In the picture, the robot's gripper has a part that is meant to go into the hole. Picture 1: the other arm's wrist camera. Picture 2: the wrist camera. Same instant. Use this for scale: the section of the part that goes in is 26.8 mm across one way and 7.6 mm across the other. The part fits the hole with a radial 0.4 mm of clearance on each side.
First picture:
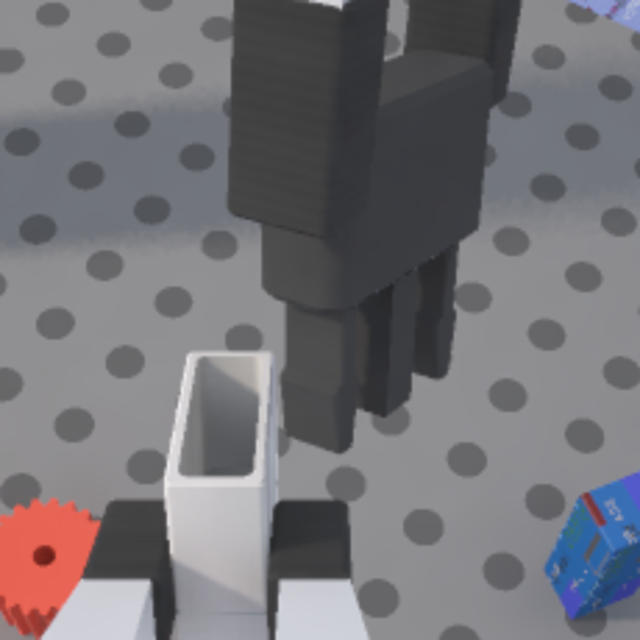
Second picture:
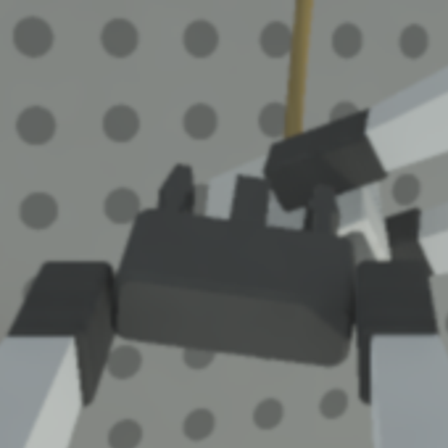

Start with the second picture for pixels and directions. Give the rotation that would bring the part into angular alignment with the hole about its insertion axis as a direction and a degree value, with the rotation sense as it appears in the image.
anticlockwise 34 deg
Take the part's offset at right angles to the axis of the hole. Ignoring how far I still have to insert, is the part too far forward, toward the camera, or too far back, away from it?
It's too far forward.
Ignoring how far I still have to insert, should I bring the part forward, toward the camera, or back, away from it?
I should bring it back.
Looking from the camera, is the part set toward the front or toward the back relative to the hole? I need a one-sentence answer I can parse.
It is set toward the front.
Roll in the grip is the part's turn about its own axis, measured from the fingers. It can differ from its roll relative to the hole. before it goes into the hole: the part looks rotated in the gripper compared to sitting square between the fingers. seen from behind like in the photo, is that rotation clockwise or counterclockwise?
clockwise
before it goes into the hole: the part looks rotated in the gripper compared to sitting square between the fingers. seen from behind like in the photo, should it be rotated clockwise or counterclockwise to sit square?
counterclockwise
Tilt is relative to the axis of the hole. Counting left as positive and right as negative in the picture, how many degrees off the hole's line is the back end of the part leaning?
3°
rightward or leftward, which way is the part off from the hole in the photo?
leftward
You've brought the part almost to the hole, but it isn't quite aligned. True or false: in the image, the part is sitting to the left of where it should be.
True
